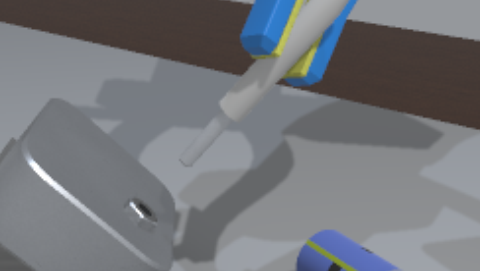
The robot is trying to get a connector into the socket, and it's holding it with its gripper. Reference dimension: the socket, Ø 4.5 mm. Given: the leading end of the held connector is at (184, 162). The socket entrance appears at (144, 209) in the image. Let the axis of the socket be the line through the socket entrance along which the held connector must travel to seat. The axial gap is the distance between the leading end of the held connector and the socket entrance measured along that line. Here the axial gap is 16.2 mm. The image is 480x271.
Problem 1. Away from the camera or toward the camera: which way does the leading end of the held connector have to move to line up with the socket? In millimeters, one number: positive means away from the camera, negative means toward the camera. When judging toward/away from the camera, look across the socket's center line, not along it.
-1
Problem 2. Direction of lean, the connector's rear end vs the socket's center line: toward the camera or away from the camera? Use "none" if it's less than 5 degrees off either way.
Toward
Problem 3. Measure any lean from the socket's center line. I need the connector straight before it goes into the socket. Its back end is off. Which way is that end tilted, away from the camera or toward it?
Toward the camera.
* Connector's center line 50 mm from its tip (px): (325, 6)
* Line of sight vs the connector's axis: 68 degrees
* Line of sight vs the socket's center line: 72 degrees
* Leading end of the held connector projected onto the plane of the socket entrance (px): (143, 206)
